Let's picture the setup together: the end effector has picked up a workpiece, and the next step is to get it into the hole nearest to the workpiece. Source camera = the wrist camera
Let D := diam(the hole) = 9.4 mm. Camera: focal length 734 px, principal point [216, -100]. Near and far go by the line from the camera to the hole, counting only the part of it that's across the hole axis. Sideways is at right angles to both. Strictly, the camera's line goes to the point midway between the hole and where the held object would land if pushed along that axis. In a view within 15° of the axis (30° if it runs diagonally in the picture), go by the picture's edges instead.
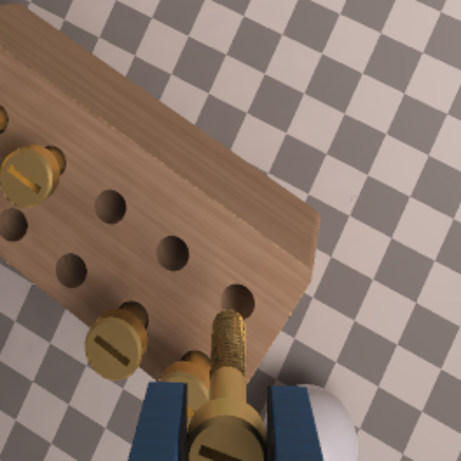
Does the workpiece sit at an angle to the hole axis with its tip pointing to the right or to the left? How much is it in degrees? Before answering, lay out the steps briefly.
Tip at [228, 325]
30 mm back along its center line: [227, 409]
If it were straight, that would be at [203, 396]
The difference has a component of 27.6 px to the right
At about 5.13 px/mm, that's 27.6 / 5.13 = 5.4 mm
Its tail end leans asin(5.4 / 30) = 10° that way, so its tip points to the left
=> left, 10°

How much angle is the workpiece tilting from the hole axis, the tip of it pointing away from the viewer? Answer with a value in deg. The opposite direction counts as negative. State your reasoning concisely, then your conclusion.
If it were straight, the workpiece would be seen about 27° from end-on
It's seen about 29° from end-on
Its tail end leans 29 - 27 = 2° away from the viewer, so its tip points toward the viewer
=> -2

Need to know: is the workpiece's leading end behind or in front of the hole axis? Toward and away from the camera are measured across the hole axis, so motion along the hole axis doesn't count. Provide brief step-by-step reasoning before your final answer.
Tip at [228, 325], hole at [237, 302]
Gap along the axis ≈ 19.2 mm
Pushed straight in, it lands at [240, 290]
Its miss has a component of 11.7 px toward the viewer
Scale that way ≈ 3.77 px/mm
Offset = 11.7 / 3.77 = 3.1 mm
=> in front
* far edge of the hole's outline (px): [231, 318]
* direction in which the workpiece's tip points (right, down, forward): [0.03, 0.01, 1.00]
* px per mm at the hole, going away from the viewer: 3.8
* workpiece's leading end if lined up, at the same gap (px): [224, 337]
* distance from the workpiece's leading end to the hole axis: 3.1 mm
